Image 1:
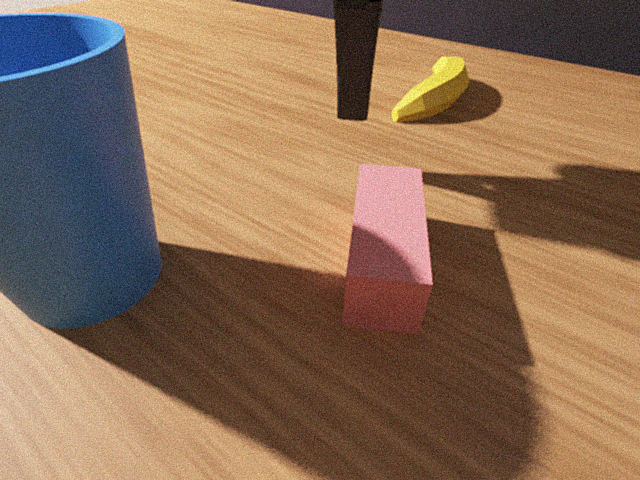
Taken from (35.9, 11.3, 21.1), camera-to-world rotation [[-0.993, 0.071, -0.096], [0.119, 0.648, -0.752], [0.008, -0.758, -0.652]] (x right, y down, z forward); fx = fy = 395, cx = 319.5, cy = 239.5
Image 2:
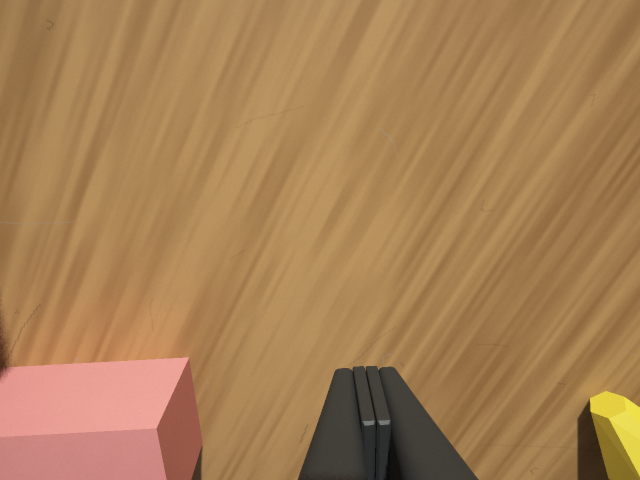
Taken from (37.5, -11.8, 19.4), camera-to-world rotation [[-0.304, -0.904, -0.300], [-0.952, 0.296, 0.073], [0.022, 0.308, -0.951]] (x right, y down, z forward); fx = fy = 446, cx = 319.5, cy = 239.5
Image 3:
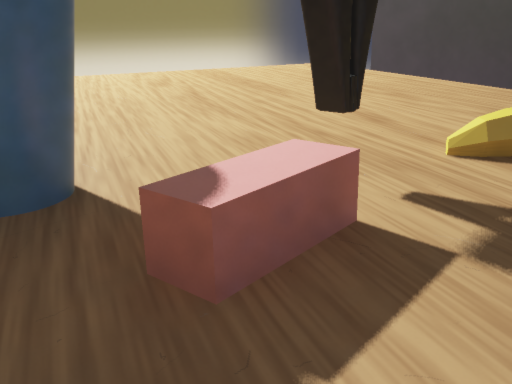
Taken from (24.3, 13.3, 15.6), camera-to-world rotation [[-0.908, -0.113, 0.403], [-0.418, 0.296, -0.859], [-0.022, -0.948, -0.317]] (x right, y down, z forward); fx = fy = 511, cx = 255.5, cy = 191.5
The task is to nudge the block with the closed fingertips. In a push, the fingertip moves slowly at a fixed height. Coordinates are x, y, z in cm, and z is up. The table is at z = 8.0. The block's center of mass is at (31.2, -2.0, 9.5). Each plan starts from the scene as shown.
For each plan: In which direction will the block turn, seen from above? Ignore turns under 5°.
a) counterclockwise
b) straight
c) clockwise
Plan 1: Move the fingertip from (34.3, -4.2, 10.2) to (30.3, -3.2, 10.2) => c
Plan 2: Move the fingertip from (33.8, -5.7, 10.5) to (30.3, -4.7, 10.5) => c
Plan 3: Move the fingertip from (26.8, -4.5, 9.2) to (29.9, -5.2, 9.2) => a
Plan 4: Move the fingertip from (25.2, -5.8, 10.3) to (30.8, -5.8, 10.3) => a
